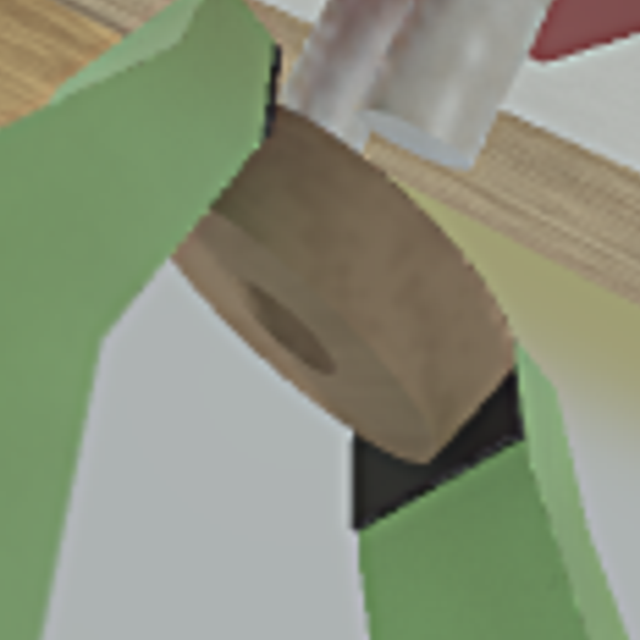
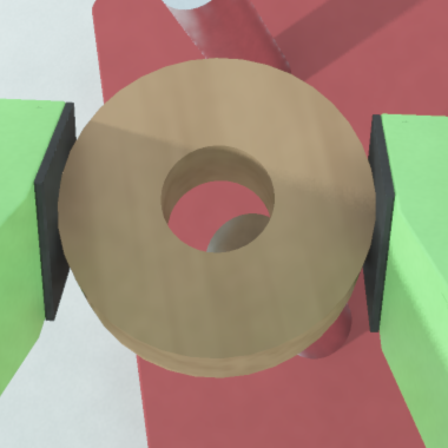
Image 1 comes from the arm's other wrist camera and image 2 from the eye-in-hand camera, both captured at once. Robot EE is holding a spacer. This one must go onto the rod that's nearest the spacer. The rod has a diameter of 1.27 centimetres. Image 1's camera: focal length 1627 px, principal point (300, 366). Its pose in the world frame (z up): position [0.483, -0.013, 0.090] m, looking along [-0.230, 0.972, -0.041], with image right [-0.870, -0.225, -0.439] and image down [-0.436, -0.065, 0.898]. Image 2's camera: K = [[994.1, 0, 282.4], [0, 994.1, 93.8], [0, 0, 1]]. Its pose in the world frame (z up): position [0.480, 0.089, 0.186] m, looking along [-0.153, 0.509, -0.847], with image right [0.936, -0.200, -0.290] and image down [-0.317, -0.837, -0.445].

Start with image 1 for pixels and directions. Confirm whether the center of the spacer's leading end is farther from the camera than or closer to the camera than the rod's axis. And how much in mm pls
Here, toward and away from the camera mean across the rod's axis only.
0.2 mm farther
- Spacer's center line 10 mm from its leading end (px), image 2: (218, 203)
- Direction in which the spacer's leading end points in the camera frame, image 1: [0.67, -0.72, 0.20]
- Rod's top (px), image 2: (247, 255)
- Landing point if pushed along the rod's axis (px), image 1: (414, 140)
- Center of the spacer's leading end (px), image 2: (219, 229)
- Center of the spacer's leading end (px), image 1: (365, 239)
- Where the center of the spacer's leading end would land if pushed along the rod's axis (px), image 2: (246, 255)
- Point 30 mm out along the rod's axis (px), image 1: (280, 412)
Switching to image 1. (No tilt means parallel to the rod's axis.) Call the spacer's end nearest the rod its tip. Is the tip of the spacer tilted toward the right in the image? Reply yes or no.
yes
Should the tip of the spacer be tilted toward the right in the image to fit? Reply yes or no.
no
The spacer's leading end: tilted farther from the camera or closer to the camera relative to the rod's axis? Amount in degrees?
9.9° farther
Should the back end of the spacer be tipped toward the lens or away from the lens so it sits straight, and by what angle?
Away from the lens, 9.9°
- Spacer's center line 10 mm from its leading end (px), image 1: (298, 311)
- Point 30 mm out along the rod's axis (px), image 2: (164, 176)
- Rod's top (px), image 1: (413, 139)
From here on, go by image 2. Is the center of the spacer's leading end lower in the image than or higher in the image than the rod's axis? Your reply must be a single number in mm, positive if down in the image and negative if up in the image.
-0.1
